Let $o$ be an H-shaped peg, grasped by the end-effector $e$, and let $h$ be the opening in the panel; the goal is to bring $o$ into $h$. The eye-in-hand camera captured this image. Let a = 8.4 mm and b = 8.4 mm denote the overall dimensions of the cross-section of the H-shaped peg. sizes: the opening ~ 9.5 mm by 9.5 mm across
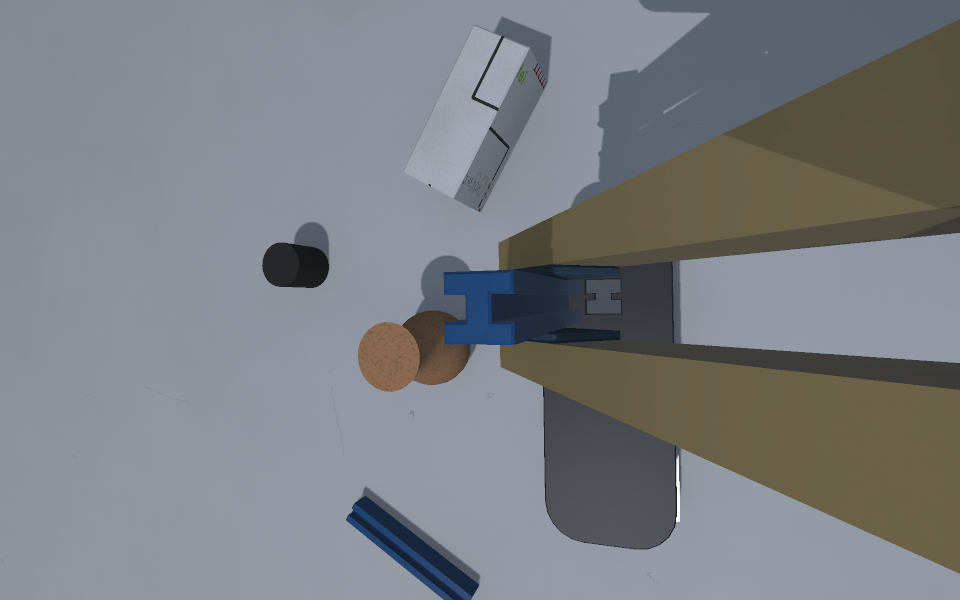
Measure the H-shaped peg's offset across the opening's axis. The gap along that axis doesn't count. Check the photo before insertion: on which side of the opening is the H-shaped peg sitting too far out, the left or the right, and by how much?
The left, 5.7 mm
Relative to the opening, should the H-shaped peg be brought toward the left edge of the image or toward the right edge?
It should be brought toward the right edge.
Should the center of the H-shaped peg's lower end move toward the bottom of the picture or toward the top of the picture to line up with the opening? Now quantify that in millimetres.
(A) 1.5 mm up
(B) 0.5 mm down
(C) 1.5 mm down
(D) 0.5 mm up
A
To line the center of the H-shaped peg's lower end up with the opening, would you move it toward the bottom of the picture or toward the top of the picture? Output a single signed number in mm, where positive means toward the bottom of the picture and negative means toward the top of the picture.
-1.5
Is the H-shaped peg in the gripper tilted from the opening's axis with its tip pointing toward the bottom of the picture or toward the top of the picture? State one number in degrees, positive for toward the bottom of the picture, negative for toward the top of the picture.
-0.4
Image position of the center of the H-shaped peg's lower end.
[561, 302]
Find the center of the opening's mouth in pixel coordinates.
[603, 296]
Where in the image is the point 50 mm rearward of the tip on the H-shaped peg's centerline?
[496, 306]
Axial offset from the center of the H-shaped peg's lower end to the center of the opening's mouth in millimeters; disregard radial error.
Unclear from nearly end-on: about 26 to 41 mm. A side view would help.
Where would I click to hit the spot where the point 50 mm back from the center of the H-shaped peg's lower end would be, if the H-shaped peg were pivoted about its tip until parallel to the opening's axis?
[494, 303]
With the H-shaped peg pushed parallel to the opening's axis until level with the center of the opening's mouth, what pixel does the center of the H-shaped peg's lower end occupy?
[582, 302]
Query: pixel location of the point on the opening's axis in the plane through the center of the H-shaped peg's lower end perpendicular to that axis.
[588, 295]
